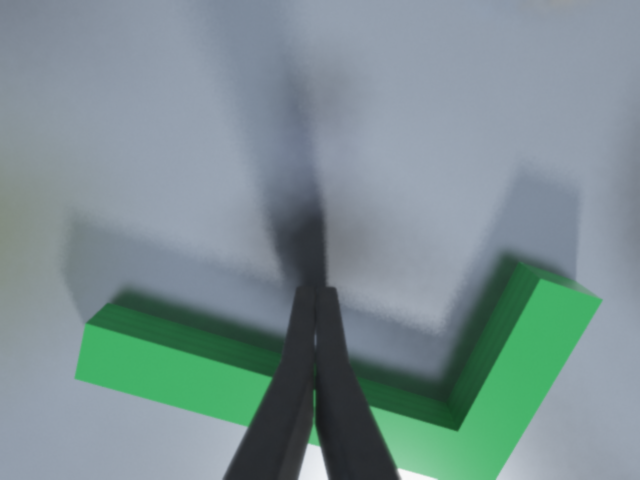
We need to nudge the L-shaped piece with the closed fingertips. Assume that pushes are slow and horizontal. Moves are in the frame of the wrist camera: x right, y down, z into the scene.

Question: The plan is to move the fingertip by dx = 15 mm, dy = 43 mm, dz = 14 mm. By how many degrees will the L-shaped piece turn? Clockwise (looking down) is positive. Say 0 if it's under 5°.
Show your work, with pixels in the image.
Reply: The push goes from (315, 318) to (364, 444).
In the image, it goes mostly down.
The center of mass is at (361, 388).
The push's line passes left of the center of mass.
Pushing down, left of the center of mass, turns it counterclockwise.
Answer: -27
